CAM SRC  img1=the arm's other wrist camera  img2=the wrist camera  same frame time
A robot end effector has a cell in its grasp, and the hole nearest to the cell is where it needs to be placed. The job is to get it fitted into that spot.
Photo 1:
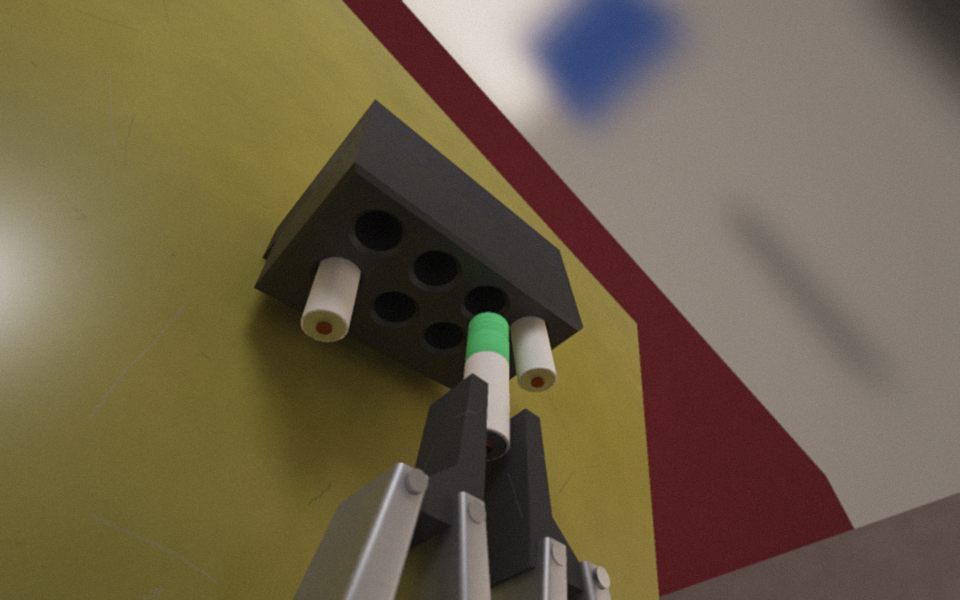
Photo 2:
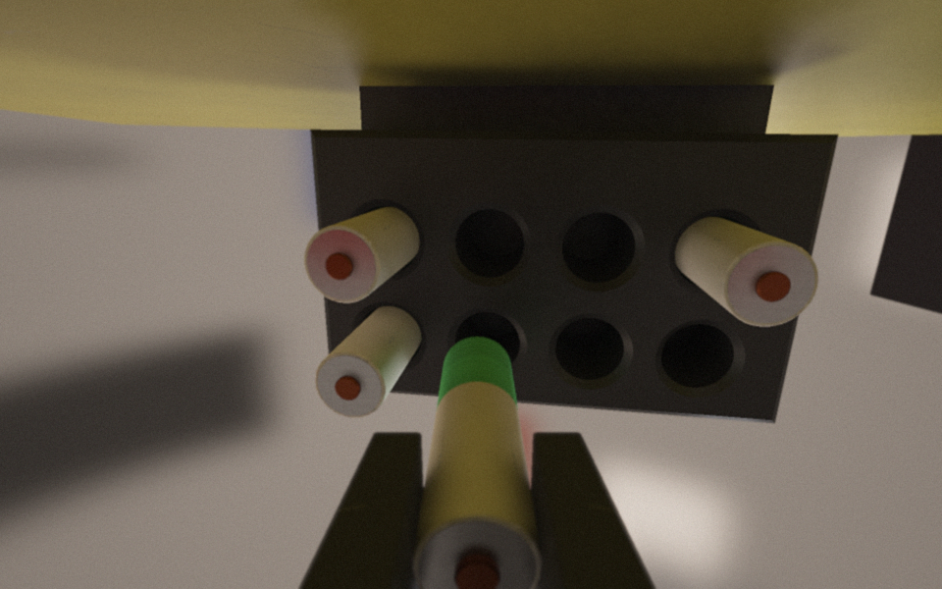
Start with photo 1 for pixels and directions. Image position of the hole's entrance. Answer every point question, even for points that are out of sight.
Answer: [485, 304]
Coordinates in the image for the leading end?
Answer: [488, 327]
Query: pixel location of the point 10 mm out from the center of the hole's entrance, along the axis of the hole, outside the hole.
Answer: [486, 323]
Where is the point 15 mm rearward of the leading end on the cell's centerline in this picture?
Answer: [487, 356]
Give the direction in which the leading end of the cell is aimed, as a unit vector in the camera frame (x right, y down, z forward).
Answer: [0.03, -0.58, 0.81]
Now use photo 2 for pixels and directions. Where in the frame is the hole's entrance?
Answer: [486, 345]
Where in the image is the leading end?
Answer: [477, 367]
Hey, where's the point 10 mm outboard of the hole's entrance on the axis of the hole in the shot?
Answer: [481, 363]
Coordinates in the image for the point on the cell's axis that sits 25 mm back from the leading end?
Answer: [477, 436]
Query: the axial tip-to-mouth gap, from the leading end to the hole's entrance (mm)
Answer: 12
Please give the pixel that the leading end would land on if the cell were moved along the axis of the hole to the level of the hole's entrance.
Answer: [483, 345]
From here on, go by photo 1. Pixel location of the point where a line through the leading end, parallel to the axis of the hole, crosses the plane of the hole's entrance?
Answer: [486, 305]
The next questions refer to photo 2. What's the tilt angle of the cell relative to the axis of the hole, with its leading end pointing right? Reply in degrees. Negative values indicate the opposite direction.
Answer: -7.2
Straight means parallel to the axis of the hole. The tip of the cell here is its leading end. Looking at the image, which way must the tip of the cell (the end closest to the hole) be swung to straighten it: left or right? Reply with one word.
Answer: right
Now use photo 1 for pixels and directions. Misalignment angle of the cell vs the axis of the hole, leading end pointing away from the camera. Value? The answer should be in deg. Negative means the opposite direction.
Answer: 5.5
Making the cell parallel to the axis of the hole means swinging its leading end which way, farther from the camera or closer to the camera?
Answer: Closer
